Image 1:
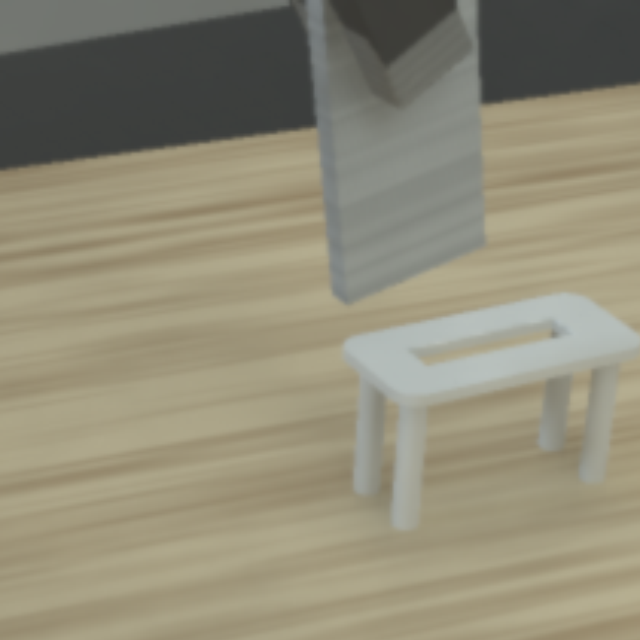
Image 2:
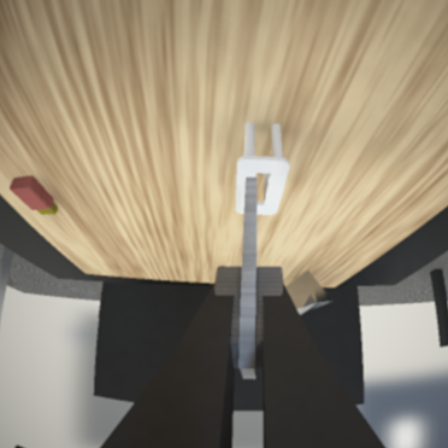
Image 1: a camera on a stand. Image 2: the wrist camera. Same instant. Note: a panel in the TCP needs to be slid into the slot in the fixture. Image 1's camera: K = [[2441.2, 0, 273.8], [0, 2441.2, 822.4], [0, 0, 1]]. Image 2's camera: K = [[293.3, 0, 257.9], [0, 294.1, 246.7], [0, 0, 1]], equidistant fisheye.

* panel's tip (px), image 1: (409, 271)
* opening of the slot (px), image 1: (491, 340)
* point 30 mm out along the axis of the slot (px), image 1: (507, 181)
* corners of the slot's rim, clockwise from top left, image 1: (407, 348), (552, 317), (573, 332), (427, 364)
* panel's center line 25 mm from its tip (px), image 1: (400, 134)
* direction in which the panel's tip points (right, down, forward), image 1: [0.09, 0.73, 0.67]
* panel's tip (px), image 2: (251, 200)
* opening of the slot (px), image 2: (260, 190)
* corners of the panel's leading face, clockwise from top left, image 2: (245, 176), (257, 176), (257, 220), (247, 220)
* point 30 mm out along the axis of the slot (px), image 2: (261, 242)
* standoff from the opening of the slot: 0.0200 m
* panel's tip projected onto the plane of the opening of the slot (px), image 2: (252, 164)
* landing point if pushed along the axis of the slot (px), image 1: (401, 378)
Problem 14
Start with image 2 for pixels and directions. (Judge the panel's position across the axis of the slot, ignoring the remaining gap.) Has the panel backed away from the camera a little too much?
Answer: No
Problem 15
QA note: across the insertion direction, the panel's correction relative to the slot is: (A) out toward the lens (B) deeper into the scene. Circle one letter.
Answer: B
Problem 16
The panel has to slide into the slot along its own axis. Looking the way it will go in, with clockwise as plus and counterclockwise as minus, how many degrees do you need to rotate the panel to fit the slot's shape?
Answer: +5°
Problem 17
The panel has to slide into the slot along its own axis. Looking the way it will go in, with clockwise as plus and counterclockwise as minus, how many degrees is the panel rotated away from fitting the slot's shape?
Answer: -5°
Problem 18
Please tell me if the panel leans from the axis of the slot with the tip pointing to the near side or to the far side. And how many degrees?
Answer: far side, 9°
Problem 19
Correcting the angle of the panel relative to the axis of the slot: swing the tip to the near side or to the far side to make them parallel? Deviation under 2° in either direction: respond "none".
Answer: near side
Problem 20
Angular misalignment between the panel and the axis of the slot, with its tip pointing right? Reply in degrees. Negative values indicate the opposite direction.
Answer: 0
